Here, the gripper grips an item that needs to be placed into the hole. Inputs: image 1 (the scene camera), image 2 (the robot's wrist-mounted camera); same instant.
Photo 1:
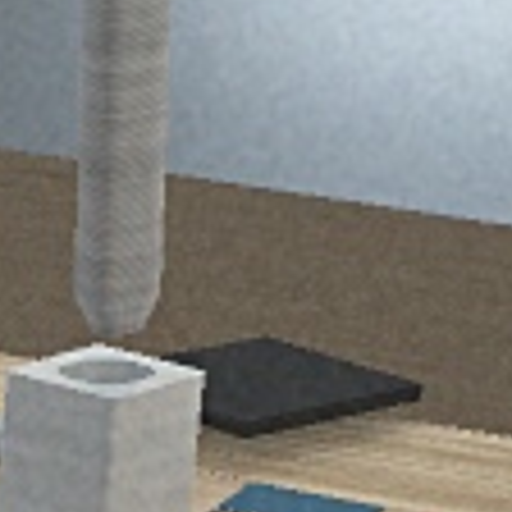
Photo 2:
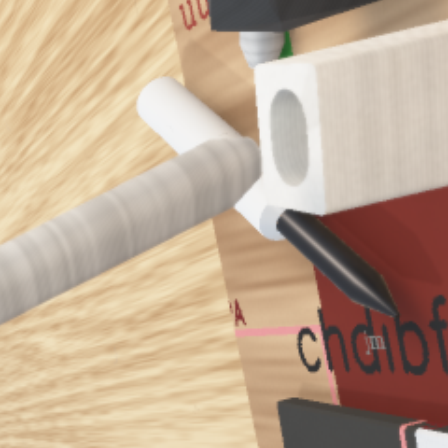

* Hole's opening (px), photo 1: x=107, y=371
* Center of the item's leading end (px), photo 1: x=116, y=327
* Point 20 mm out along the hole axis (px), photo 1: x=126, y=175
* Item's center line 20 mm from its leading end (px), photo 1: x=122, y=142
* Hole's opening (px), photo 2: x=288, y=138
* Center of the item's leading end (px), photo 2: x=252, y=158
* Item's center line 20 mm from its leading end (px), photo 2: x=91, y=239
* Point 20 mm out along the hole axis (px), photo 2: x=115, y=179
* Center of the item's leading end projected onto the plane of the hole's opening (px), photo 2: x=295, y=147
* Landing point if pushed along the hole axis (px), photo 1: x=111, y=375
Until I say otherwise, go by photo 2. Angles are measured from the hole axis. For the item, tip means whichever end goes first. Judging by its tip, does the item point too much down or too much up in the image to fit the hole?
up
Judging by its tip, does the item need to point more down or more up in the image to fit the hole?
down
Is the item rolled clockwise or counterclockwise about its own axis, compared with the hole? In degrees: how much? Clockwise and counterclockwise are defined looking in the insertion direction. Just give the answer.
28° clockwise
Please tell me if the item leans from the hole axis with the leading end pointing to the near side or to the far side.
Far side
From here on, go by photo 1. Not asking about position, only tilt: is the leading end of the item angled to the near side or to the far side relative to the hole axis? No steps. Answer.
Far side
